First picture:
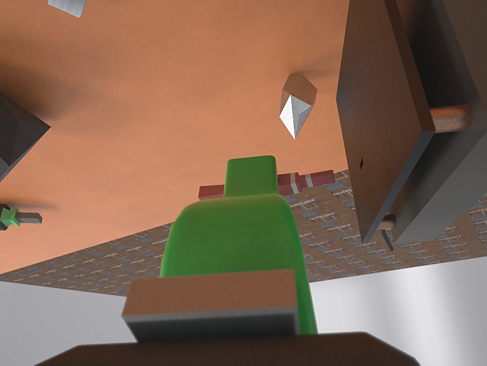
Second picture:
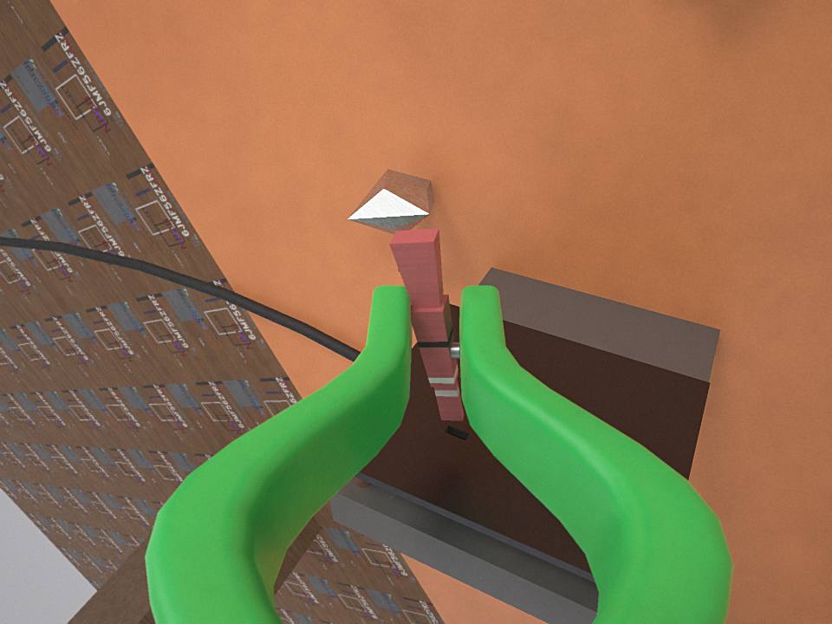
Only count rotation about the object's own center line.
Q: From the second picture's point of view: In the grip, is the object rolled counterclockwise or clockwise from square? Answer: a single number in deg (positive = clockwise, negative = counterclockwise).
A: 12
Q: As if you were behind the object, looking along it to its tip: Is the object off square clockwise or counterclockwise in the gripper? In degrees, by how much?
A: 12 degrees clockwise
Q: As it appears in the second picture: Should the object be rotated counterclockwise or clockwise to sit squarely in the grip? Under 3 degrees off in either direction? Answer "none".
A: Counterclockwise
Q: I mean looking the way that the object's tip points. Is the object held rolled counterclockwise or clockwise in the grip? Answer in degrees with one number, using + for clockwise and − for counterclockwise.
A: 12
